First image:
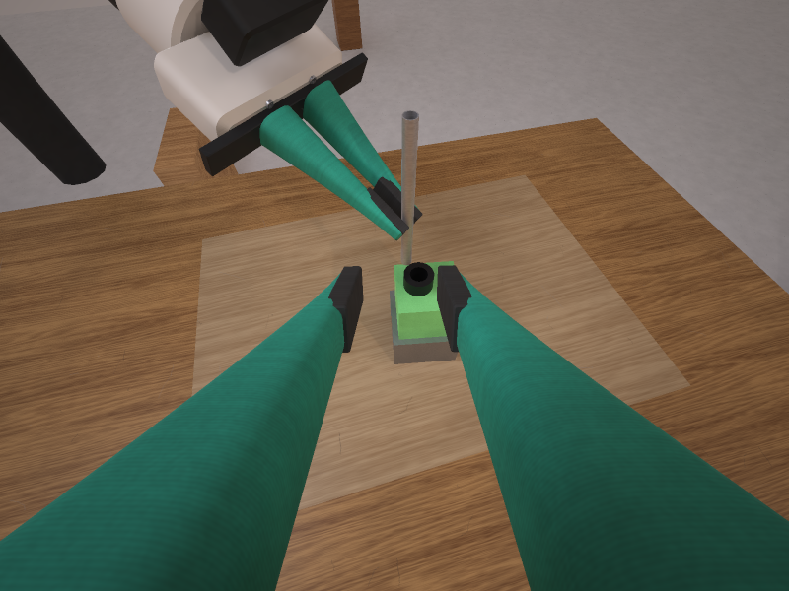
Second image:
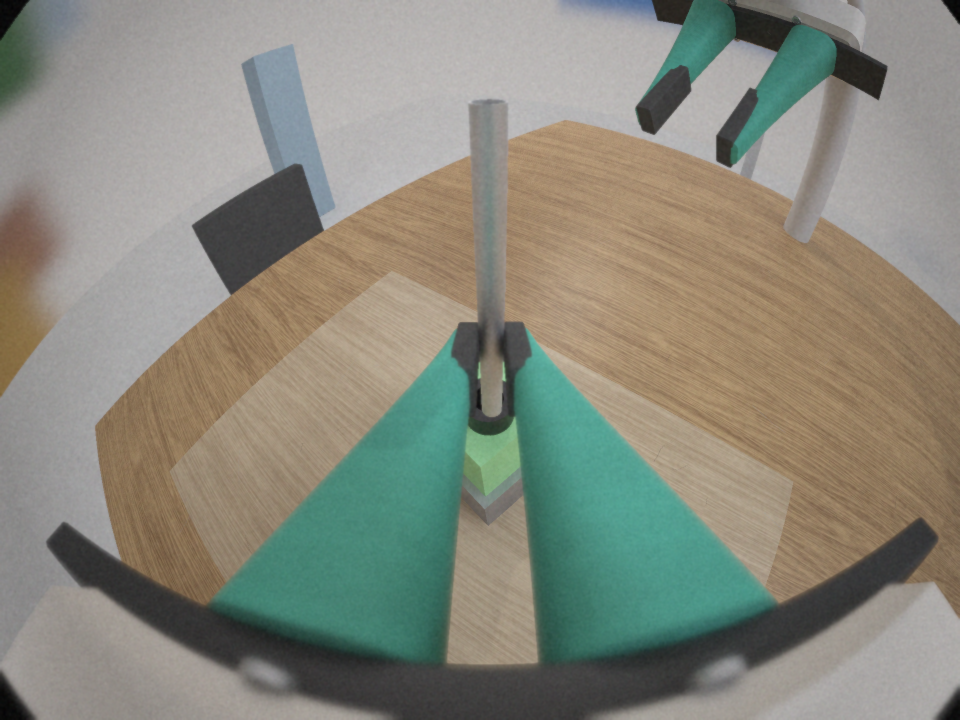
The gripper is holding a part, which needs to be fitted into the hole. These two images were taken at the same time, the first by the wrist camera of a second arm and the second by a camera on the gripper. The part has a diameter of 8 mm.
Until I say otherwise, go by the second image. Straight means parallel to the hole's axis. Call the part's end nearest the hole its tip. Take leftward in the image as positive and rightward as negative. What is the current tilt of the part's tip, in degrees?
2°

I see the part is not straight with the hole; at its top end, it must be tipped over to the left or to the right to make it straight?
It must be tipped to the left.

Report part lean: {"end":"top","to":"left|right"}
{"end":"top","to":"right"}

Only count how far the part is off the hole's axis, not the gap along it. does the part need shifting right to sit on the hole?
no

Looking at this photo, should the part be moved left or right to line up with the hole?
It should be moved left.

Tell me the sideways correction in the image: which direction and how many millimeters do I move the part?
Left, 1 mm

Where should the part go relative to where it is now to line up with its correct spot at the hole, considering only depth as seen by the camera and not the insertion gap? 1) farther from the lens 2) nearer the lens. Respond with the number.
1
